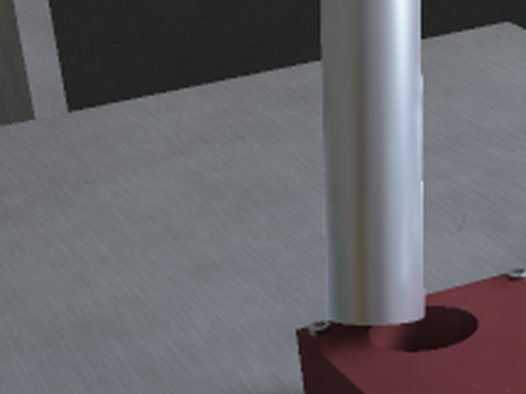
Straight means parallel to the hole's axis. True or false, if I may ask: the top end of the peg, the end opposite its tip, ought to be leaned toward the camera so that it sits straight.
True
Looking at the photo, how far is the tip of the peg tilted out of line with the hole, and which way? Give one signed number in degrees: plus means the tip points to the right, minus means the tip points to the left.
-5.7°
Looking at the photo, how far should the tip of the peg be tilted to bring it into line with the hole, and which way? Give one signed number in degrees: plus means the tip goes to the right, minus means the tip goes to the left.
5.7°
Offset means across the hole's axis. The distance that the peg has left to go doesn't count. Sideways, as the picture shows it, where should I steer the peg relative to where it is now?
Further right
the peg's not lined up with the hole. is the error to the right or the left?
to the left
